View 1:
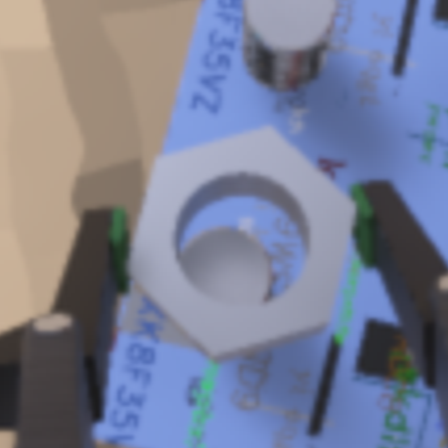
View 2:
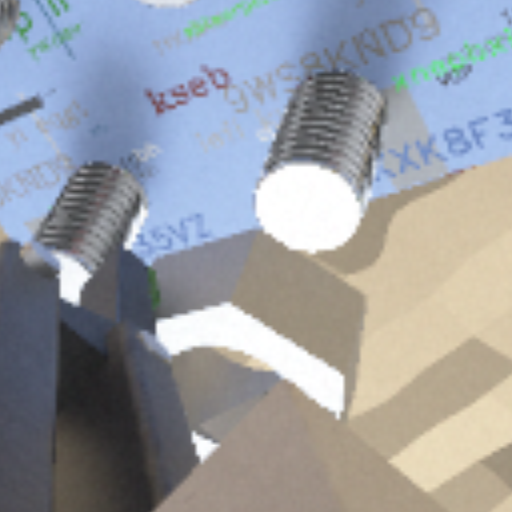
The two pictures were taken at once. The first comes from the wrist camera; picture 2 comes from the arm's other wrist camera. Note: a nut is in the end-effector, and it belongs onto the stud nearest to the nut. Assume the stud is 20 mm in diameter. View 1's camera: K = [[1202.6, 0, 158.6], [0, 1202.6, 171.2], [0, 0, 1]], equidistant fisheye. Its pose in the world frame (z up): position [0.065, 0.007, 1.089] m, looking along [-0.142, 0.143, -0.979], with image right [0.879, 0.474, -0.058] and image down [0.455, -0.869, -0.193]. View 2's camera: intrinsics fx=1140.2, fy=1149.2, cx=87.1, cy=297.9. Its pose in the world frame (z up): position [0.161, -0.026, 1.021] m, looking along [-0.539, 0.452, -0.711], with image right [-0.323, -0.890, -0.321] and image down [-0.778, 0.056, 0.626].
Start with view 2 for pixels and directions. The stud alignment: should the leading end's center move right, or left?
right

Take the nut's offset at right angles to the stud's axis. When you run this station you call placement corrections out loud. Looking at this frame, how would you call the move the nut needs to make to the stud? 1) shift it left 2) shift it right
2
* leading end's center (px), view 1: [241, 257]
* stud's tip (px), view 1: [224, 274]
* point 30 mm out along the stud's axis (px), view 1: [223, 255]
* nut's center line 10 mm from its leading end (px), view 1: [241, 246]
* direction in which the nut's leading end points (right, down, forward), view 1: [0.06, 0.24, 0.97]
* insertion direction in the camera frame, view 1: [0.06, 0.19, 0.98]
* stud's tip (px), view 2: [306, 209]
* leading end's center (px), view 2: [256, 320]
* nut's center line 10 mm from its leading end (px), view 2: [240, 365]
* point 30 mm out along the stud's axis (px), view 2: [271, 319]
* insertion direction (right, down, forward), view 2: [0.32, -0.63, 0.71]
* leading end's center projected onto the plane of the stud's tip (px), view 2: [298, 195]
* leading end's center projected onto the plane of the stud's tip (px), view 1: [239, 278]
